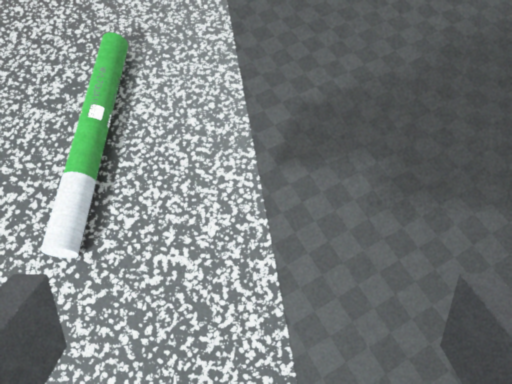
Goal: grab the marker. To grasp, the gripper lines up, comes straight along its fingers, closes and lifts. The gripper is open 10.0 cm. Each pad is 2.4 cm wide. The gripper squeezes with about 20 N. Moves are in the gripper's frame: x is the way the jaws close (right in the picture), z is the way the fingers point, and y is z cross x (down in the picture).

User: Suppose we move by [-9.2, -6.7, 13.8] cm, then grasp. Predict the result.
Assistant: The fingers miss it, and close on air.

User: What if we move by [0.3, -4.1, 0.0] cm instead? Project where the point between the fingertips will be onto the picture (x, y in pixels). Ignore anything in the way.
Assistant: [266, 158]

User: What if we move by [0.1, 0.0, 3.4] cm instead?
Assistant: [257, 241]

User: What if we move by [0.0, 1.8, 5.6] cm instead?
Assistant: [254, 251]

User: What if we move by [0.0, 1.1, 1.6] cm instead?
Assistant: [254, 303]
